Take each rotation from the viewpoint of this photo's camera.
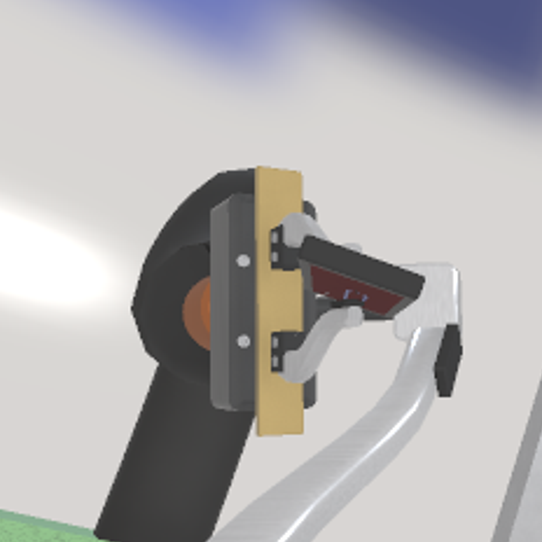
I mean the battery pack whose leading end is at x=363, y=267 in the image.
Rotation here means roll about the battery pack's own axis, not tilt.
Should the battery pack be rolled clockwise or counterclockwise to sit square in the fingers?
counterclockwise
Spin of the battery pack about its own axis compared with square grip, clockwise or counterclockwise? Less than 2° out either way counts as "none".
clockwise
